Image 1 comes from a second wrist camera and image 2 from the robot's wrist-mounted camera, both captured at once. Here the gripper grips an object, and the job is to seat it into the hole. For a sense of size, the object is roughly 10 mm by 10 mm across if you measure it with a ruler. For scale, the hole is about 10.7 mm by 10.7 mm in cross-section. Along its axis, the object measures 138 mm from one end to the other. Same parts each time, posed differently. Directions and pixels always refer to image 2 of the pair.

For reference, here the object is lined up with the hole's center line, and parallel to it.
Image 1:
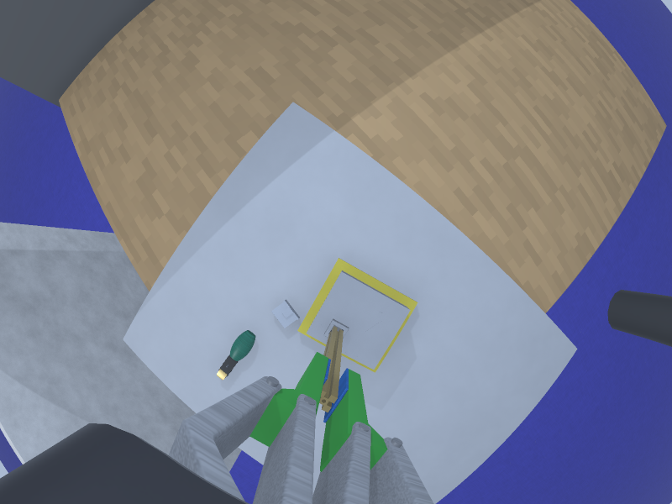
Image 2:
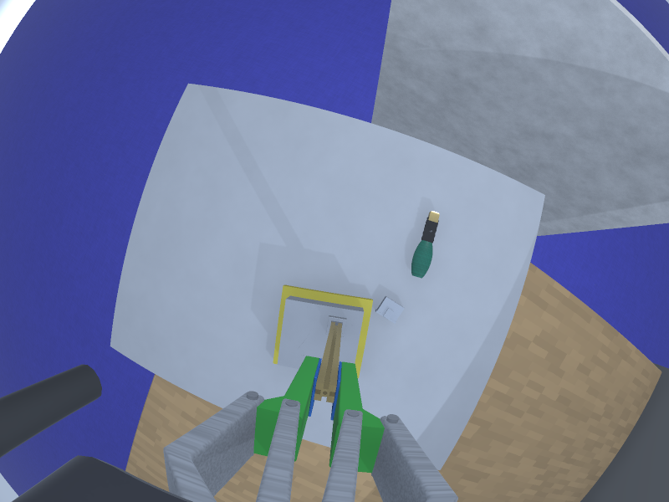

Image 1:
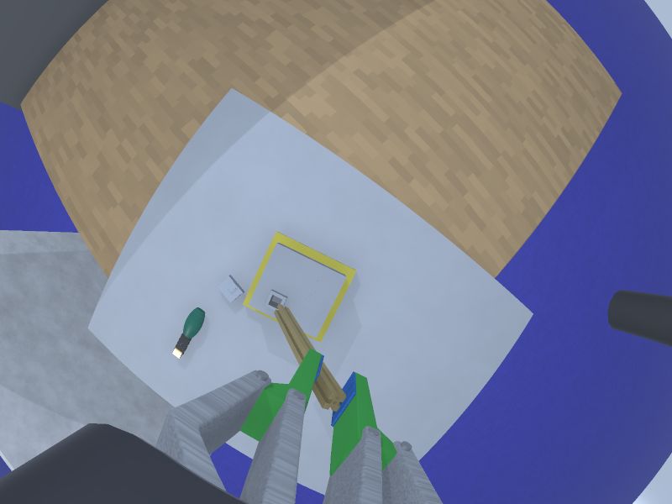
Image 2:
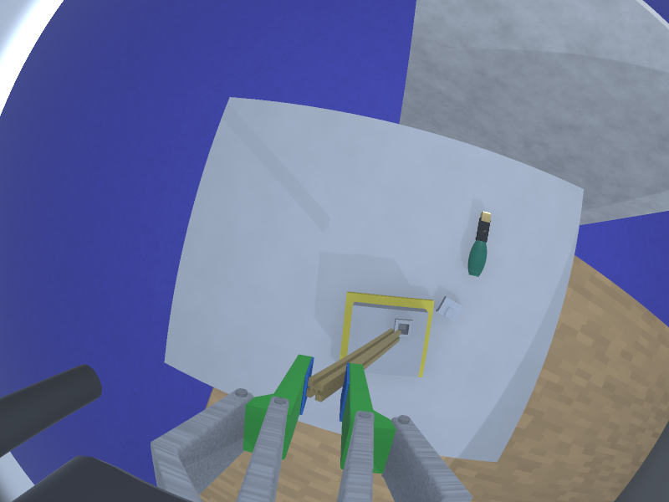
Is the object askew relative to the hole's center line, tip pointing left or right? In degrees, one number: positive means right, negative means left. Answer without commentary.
20
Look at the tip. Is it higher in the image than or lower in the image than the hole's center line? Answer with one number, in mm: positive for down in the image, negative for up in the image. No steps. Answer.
-0.1
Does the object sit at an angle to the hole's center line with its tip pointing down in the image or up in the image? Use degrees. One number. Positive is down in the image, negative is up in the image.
1
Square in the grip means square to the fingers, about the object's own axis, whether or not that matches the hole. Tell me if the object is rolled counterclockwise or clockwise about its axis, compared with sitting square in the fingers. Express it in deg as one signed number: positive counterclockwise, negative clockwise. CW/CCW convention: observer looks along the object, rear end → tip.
1
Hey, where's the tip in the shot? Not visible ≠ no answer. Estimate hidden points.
[395, 334]
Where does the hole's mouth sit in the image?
[403, 329]
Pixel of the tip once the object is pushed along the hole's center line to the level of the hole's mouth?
[393, 329]

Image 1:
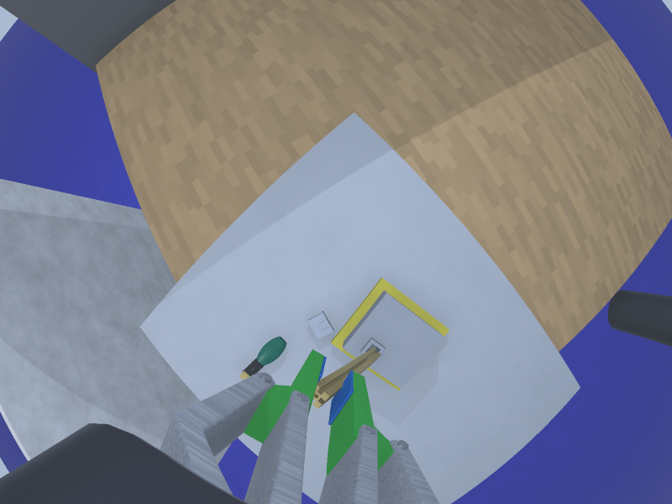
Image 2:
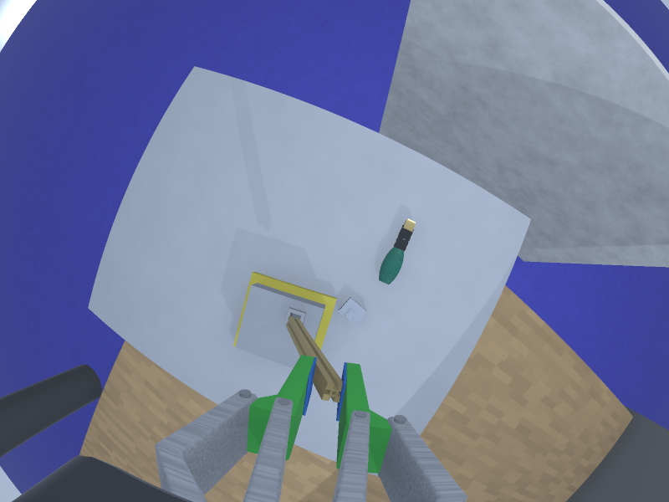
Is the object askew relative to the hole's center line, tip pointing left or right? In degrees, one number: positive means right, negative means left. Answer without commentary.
-19
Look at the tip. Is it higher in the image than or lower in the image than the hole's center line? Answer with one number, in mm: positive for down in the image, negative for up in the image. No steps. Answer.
0.1
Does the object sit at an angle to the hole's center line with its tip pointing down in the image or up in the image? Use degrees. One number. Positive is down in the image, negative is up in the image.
-3
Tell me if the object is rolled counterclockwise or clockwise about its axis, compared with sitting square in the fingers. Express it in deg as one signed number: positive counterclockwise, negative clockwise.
-9
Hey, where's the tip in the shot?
[292, 322]
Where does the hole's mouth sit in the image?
[294, 319]
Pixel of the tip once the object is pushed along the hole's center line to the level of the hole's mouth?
[294, 319]

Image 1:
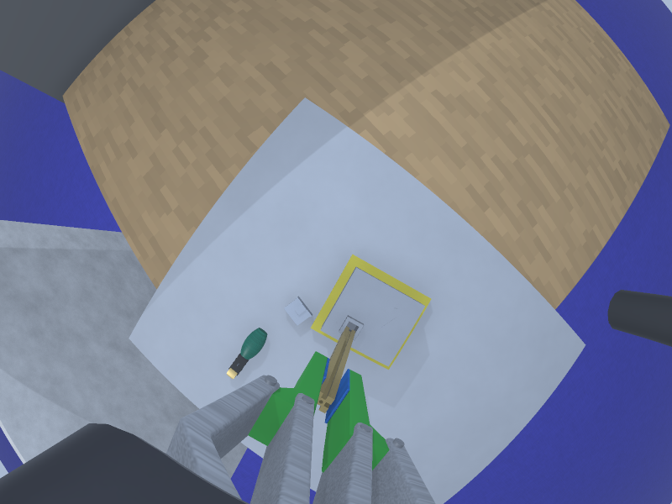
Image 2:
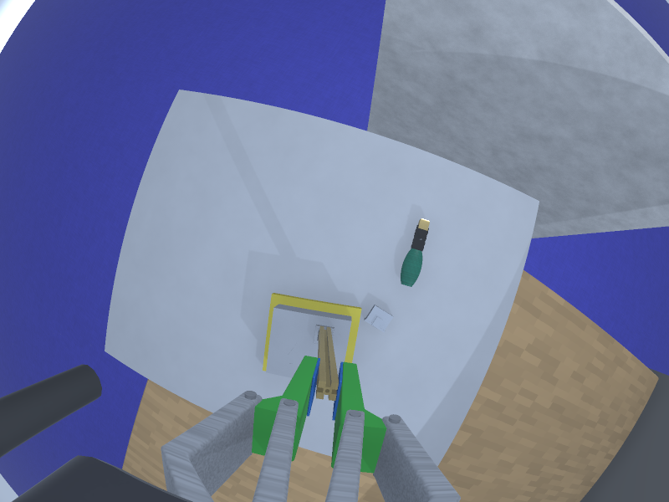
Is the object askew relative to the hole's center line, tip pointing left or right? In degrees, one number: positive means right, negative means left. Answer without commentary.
-4
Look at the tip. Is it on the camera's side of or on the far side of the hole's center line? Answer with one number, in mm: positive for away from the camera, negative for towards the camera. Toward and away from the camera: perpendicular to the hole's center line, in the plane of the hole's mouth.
-4.7
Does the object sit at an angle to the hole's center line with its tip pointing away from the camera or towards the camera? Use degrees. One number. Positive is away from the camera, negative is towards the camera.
3
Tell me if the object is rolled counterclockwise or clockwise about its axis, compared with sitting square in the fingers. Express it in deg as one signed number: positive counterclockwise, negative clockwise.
0
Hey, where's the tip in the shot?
[324, 331]
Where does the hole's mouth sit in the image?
[323, 336]
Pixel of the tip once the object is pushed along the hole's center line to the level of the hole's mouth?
[324, 331]

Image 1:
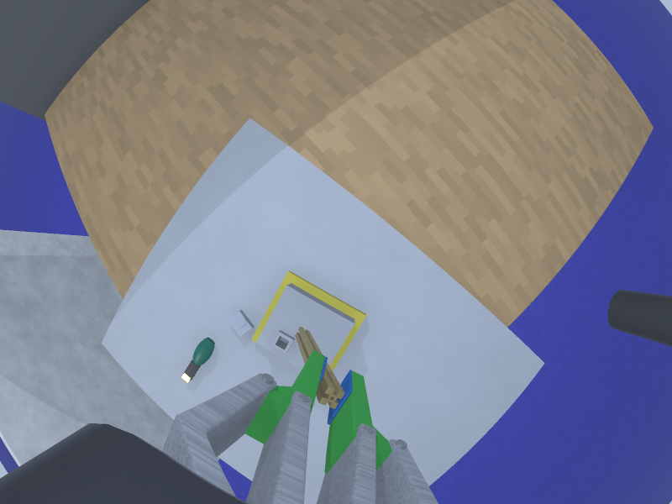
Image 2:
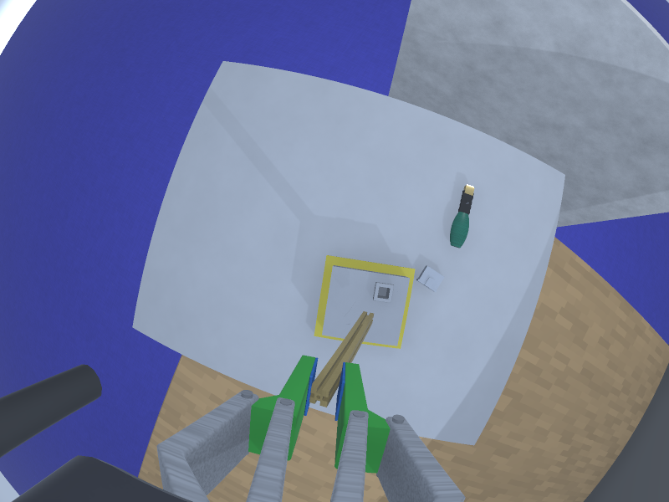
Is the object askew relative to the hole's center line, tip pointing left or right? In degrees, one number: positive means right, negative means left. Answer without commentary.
14
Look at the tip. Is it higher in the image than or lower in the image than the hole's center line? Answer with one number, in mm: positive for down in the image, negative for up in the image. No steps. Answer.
20.9
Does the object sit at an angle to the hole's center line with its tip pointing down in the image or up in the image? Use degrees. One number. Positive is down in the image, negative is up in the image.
-6
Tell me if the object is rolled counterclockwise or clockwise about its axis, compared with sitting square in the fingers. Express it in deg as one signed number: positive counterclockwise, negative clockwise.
1
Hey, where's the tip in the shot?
[367, 317]
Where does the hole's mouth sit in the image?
[383, 292]
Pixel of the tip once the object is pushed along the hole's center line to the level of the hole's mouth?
[367, 314]
